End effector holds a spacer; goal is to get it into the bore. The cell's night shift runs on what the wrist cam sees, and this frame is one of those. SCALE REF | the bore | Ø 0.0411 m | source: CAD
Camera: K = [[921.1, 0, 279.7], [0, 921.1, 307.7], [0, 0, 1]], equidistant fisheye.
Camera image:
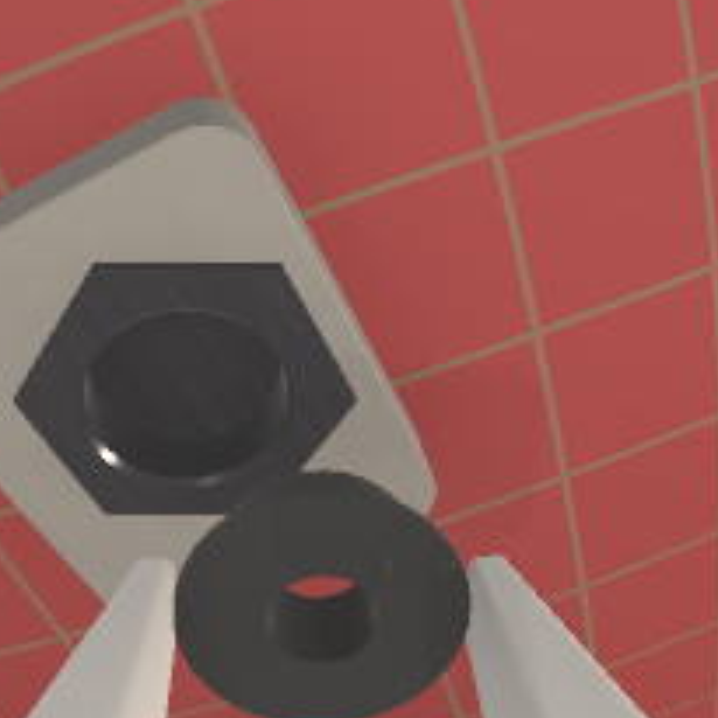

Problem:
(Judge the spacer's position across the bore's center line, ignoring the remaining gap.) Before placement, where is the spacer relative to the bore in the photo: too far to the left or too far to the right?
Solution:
It's too far to the right.
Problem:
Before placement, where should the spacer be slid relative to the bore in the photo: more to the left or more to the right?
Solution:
It should be slid more to the left.
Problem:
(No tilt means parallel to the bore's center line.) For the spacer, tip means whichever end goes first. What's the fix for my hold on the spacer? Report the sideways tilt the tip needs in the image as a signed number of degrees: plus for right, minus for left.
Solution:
-5°
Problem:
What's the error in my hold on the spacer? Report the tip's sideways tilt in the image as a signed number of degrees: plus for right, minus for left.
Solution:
5°
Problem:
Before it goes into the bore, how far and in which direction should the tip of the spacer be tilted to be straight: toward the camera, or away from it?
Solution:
11° toward the camera
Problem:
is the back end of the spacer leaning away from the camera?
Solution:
no
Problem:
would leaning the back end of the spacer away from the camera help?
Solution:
yes
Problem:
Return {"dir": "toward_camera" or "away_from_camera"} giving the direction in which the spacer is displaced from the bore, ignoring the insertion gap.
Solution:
{"dir": "away_from_camera"}
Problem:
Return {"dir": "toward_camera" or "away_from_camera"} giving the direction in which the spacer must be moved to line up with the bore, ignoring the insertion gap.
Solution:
{"dir": "toward_camera"}
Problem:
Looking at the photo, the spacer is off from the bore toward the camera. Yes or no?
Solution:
No
